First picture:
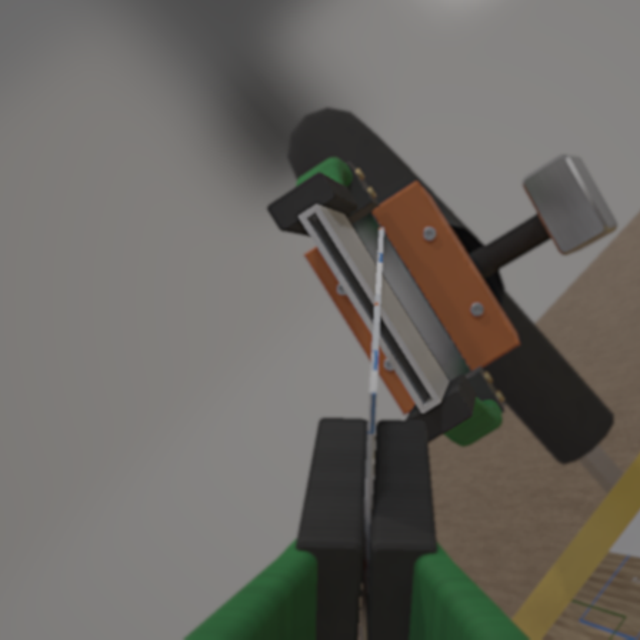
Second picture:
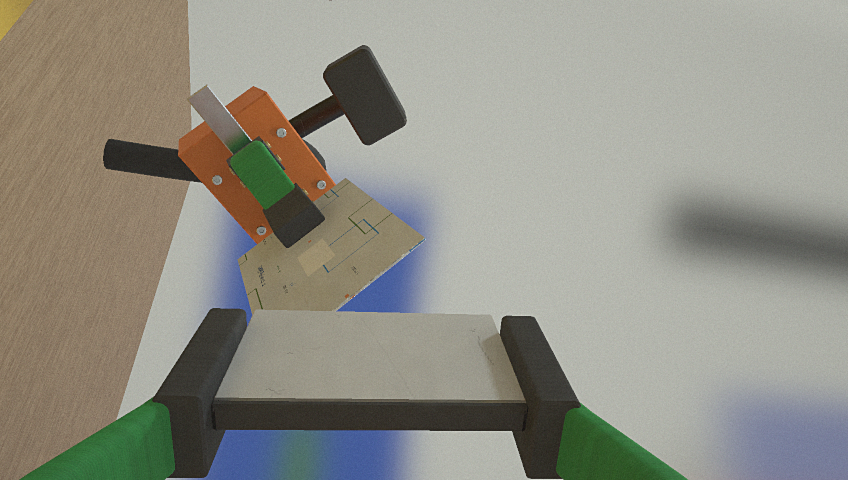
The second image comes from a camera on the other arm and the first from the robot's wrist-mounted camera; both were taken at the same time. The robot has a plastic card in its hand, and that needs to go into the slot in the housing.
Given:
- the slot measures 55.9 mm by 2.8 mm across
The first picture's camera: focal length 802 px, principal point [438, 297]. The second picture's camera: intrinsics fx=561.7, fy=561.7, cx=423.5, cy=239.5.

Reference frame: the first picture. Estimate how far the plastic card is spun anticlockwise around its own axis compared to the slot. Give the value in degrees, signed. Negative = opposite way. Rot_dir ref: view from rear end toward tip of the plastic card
-36

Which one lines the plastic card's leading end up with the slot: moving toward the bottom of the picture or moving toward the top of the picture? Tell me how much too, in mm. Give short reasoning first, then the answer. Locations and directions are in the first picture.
Tip at [377, 338], slot at [369, 308]
Gap along the axis ≈ 12.7 mm
Pushed straight in, it lands at [384, 334]
Its miss has a component of 25.7 px toward the bottom of the picture
Scale that way ≈ 3.96 px/mm
Offset = 25.7 / 3.96 = 6.5 mm
Answer: 6.5 mm up

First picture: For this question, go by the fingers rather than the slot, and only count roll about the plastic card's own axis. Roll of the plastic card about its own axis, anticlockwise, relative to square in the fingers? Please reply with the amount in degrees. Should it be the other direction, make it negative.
0

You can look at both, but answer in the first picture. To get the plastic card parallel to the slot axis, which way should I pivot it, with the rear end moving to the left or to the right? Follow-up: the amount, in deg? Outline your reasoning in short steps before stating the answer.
Tip at [377, 338]
50 mm back along its center line: [371, 443]
If it were straight, that would be at [334, 363]
The difference has a component of 35.0 px to the right
At about 5.64 px/mm, that's 35.0 / 5.64 = 6.2 mm
Its rear end leans asin(6.2 / 50) = 7° that way, so its tip points to the left
Answer: 7 degrees left

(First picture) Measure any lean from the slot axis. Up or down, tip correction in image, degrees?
Down 17°

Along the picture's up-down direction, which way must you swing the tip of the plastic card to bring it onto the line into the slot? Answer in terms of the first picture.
Downward
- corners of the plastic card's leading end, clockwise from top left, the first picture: [379, 233], [383, 233], [374, 435], [371, 435]
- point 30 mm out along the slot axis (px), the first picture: [347, 315]
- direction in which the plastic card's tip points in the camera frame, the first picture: [-0.05, -0.32, 0.95]
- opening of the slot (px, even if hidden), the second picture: [375, 322]
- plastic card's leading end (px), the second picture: [347, 300]
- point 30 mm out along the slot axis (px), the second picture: [376, 274]
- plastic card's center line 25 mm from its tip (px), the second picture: [327, 269]
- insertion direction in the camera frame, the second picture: [0.07, 0.34, -0.94]
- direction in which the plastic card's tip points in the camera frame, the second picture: [0.38, 0.29, -0.88]
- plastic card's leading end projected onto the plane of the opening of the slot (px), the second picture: [345, 322]

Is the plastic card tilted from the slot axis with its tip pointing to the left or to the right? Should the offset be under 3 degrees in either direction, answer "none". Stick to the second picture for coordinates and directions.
right

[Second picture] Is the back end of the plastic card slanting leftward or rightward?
It slants leftward.

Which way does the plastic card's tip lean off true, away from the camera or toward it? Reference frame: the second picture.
Toward
